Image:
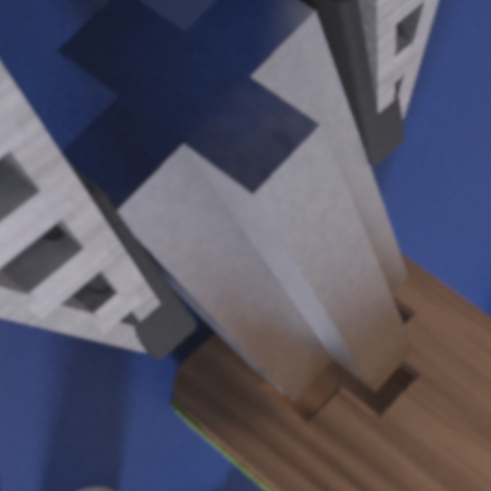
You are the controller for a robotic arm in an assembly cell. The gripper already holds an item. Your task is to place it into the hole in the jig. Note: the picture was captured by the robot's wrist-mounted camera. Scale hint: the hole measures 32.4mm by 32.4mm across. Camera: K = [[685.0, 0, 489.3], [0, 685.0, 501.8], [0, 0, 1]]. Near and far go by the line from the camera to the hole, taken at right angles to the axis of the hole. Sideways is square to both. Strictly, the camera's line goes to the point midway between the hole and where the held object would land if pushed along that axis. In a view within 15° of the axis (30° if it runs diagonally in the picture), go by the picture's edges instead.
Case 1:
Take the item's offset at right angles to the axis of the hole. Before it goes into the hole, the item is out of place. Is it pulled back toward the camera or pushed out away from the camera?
Pulled back
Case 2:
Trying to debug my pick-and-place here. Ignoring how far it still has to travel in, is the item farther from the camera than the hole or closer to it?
Closer
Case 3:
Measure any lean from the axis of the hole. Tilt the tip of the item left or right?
Left
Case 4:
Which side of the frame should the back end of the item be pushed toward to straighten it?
Right
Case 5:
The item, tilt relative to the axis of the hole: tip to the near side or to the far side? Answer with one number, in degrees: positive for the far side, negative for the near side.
2.9
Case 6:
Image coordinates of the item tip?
(331, 321)
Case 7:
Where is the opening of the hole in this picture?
(339, 349)
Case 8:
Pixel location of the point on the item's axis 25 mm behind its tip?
(280, 240)
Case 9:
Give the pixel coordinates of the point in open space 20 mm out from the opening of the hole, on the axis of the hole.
(317, 292)
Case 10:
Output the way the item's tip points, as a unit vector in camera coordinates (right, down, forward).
[0.08, 0.23, 0.97]
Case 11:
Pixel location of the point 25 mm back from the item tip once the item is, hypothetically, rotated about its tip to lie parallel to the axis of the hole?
(295, 227)
